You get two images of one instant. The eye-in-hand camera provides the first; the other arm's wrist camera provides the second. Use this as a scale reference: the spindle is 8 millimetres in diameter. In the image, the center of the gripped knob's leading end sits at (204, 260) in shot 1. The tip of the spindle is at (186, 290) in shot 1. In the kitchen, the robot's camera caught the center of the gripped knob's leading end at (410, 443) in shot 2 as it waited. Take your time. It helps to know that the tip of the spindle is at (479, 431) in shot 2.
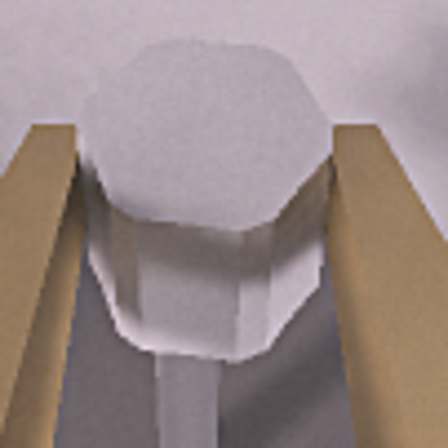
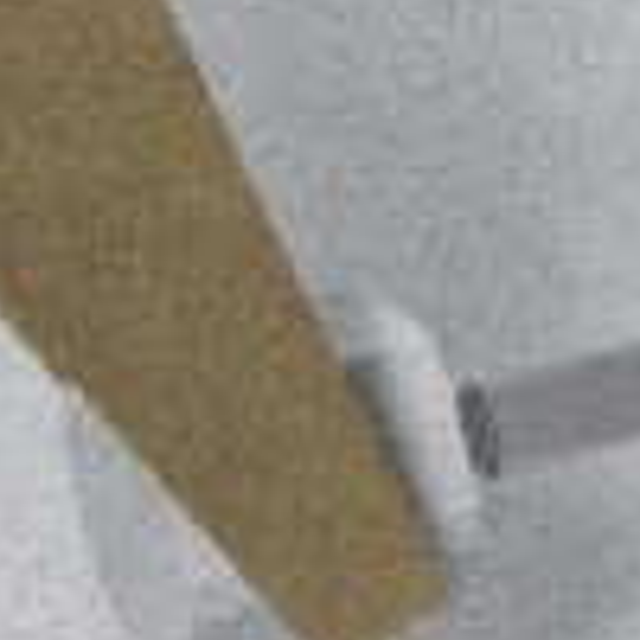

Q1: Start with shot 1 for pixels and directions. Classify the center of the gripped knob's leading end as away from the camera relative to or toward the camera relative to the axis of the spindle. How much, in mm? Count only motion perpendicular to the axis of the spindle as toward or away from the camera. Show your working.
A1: Shot 1: leading end at (204, 260), spindle at (186, 290)
Shot 2: leading end at (410, 443), spindle at (479, 431)
Let g be the gap along the axis, d the offset away from shot 1's camera, and s the offset to the right in shot 1
s ≈ 2.2 mm
In shot 1 it looks 3.2 mm out along the axis: 0.55 g + 0.84 d - 0.01 s = 3.2
In shot 2 it looks 5.5 mm out along the axis: 0.93 g + 0.16 d + 0.32 s = 5.5
Solving: g = 5.1 mm, d = 0.5 mm
Final answer: 0.5 mm away

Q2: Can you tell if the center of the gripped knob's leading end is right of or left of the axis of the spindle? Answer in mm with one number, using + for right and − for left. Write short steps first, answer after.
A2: Leading end at (204, 260), spindle at (186, 290)
Gap along the axis ≈ 5.0 mm
Pushed straight on, it lands at (204, 285)
Its miss has a component of 18.6 px right
Scale that way ≈ 8.45 px/mm
Offset = 18.6 / 8.45 = 2.2 mm
Final answer: 2.2

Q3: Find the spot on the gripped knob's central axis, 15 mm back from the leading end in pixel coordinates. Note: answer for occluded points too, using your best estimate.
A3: (205, 178)

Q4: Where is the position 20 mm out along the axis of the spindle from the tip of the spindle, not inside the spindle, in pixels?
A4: (184, 183)

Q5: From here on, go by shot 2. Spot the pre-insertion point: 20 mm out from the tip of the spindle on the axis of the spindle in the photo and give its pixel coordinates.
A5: (242, 493)

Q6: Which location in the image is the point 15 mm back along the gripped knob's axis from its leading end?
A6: (232, 489)

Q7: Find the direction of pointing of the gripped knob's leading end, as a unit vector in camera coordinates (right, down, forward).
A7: [0.82, -0.26, 0.51]

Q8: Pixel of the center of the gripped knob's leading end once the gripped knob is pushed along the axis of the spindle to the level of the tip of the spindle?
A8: (468, 428)
